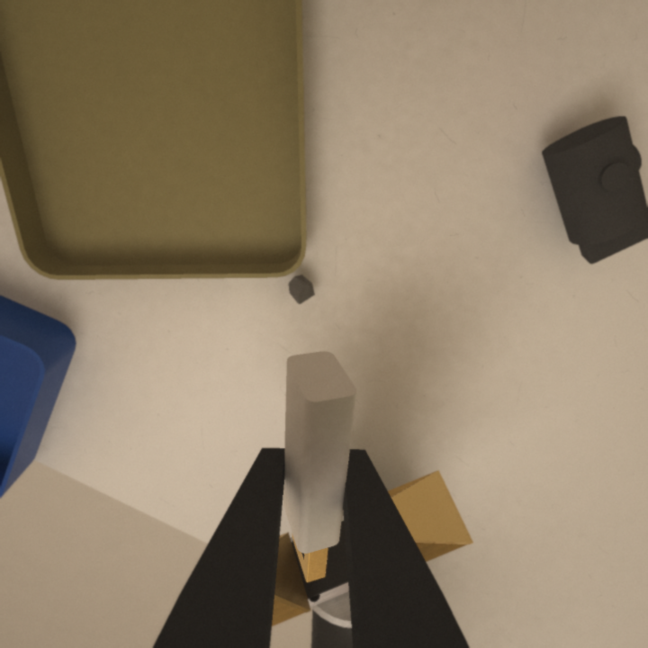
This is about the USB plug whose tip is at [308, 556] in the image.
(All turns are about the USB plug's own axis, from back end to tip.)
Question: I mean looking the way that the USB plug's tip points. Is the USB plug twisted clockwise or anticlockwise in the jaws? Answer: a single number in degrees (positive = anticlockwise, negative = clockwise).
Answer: 18.7

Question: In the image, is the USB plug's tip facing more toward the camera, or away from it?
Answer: Away
